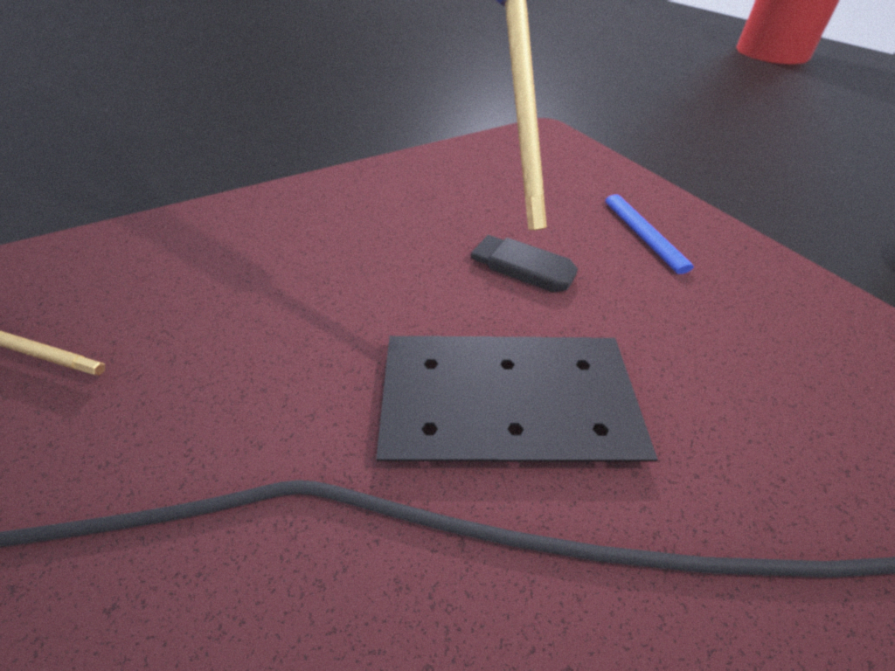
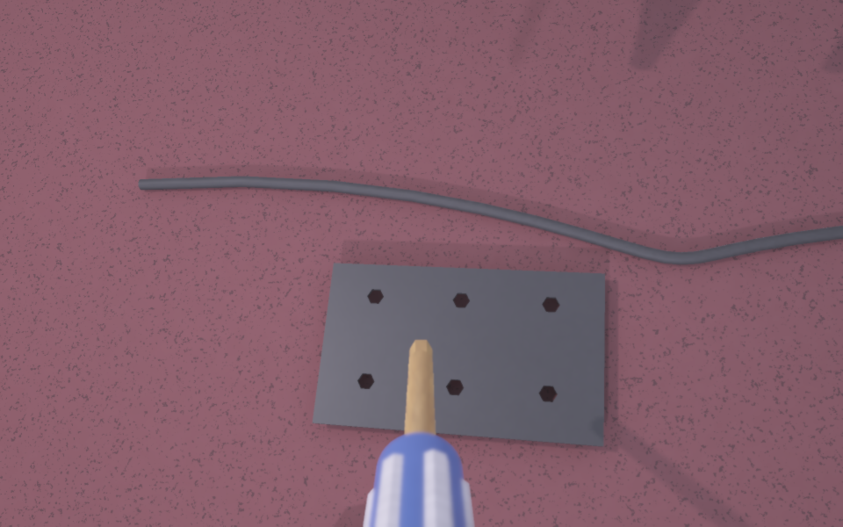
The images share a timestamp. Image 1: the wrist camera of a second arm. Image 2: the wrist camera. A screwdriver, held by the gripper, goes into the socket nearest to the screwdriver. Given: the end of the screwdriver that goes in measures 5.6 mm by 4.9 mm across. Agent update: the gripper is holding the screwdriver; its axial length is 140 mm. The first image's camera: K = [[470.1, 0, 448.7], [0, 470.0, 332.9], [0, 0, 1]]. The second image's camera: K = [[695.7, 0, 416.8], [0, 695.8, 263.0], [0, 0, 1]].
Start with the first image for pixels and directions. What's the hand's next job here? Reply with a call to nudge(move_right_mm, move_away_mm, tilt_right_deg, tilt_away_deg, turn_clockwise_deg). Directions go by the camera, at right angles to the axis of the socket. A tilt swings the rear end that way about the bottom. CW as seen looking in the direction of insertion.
nudge(-1.9, -0.4, 16, -27, 2)
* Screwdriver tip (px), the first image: (537, 229)
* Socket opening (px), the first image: (507, 364)
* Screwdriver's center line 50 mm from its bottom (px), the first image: (519, 46)
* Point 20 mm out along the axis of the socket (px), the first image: (513, 330)
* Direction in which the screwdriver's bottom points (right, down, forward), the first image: [0.15, 0.94, 0.29]
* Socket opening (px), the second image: (454, 387)
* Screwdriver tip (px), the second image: (421, 348)
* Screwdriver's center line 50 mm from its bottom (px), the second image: (420, 434)
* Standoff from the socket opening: 64.8 mm
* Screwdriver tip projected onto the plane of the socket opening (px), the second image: (449, 386)
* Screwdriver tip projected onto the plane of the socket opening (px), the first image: (512, 364)
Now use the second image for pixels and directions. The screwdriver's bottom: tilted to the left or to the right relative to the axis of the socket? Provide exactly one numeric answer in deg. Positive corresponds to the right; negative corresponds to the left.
-7
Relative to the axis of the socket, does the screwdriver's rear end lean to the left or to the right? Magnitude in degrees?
Right, 7°
